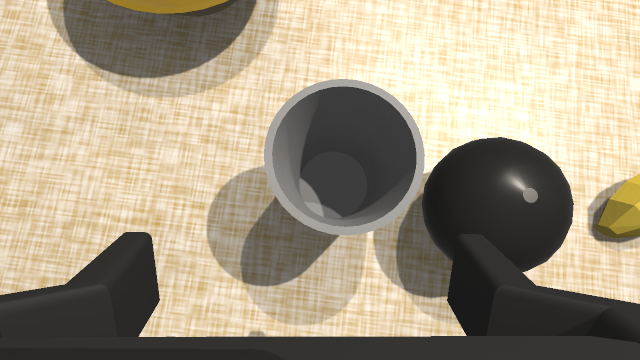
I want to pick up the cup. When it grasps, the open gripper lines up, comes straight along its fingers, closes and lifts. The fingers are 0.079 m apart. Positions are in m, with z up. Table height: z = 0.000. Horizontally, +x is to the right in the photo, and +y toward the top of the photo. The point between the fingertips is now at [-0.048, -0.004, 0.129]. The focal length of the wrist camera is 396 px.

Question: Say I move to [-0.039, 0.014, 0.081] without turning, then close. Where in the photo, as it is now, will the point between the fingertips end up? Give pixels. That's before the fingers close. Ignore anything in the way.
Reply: [328, 219]

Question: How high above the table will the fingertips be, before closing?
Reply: 0.081 m

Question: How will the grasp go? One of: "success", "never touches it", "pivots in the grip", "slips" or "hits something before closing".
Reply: never touches it

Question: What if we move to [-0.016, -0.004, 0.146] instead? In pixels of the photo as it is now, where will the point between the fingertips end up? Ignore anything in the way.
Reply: [446, 272]

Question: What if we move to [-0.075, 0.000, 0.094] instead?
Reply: [228, 254]
